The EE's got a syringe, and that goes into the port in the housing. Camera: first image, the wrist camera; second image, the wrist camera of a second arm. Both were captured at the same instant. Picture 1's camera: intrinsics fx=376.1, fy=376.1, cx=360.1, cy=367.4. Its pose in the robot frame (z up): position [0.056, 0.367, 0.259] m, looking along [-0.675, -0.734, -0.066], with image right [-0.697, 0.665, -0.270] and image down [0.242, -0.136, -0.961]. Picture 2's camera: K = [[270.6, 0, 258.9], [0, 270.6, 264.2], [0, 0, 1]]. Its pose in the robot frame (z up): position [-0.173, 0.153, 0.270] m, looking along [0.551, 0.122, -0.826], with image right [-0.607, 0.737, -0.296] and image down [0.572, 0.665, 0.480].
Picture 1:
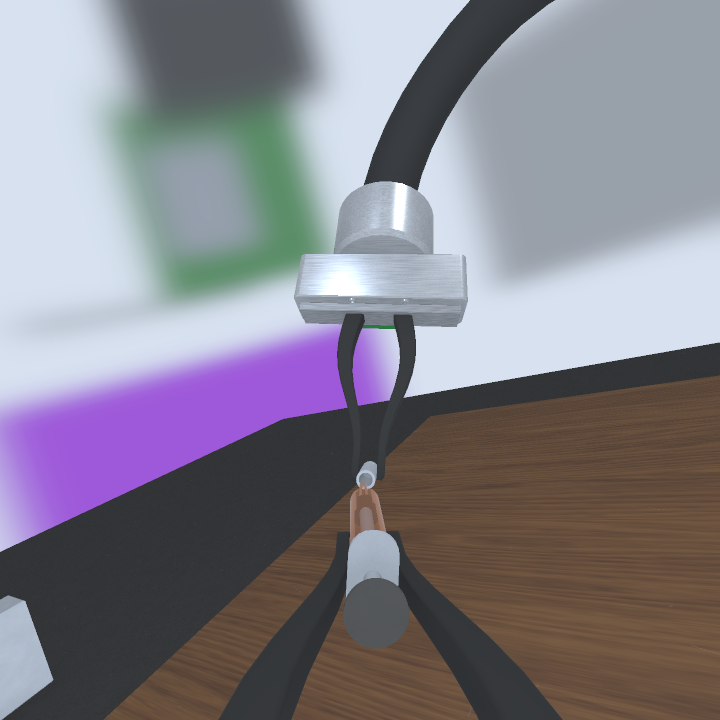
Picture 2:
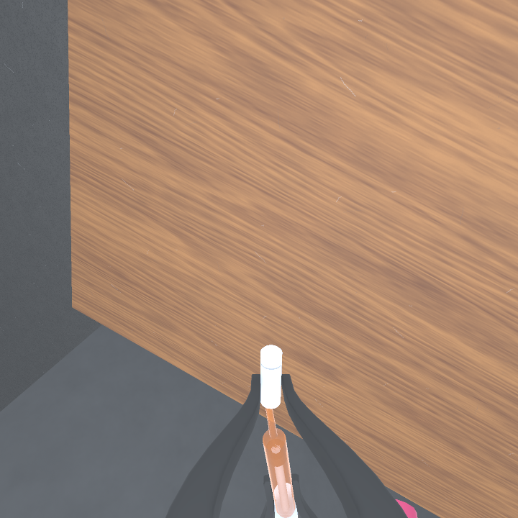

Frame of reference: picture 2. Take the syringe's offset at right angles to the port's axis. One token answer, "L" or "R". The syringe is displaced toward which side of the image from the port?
L
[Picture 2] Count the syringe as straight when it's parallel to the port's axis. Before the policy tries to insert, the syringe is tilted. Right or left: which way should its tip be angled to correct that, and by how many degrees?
Right, 8 degrees
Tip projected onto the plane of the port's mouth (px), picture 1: (364, 483)
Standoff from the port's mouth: 5.5 mm
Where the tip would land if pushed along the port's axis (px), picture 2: (268, 397)
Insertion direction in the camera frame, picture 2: [0.00, -0.94, -0.34]
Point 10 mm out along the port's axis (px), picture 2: (270, 415)
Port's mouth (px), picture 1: (365, 479)
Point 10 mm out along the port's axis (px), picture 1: (363, 484)
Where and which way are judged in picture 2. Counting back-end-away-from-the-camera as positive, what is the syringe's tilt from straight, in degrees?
3 degrees
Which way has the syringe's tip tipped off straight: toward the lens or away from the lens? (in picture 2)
Toward the lens, by 3°.
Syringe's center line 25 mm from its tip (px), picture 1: (364, 501)
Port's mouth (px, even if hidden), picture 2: (270, 400)
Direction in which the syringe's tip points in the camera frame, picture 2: [-0.13, -0.91, -0.38]
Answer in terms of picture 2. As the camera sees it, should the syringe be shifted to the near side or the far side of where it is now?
the near side
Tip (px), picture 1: (362, 485)
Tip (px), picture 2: (268, 405)
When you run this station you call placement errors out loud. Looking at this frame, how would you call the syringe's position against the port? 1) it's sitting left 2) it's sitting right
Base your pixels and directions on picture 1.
1
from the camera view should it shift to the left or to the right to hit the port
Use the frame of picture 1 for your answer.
to the right
